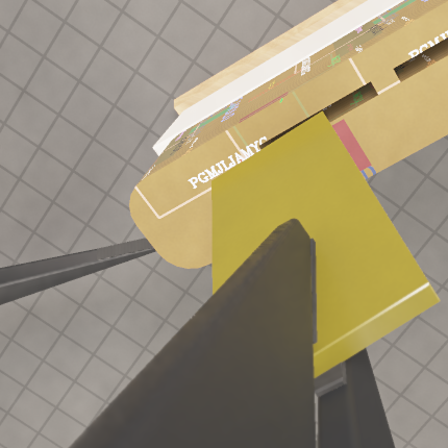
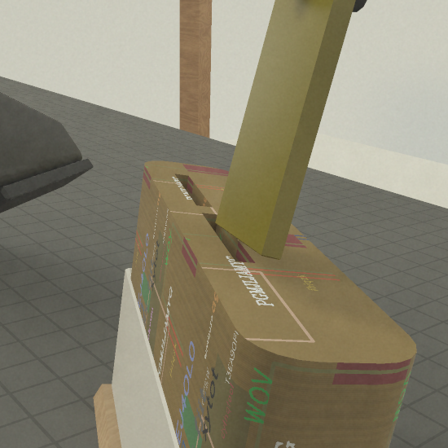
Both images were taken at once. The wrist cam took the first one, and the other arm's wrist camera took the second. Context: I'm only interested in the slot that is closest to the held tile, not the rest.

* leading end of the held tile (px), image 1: (270, 151)
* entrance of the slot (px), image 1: (317, 120)
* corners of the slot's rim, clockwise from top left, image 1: (258, 145), (370, 81), (378, 94), (267, 158)
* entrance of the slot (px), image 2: (226, 235)
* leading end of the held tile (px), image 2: (244, 240)
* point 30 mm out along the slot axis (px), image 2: (251, 87)
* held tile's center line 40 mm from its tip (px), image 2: (303, 25)
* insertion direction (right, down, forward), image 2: [-0.19, 0.92, 0.34]
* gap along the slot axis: 3.5 mm
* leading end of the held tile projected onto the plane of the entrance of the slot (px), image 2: (241, 257)
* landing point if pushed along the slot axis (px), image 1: (271, 146)
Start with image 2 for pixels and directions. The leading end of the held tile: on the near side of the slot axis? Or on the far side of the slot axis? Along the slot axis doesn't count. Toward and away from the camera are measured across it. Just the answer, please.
near side
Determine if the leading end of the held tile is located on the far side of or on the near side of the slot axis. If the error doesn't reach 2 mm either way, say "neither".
near side
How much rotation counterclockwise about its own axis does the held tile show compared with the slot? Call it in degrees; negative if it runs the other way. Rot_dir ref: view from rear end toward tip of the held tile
0
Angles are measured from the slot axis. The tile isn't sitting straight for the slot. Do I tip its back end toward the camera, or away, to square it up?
Toward
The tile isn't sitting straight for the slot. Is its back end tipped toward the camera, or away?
Away
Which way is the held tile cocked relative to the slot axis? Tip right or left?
left
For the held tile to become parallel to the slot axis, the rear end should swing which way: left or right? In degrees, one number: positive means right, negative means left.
-5
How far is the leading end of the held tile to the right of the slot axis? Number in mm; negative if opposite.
3.7
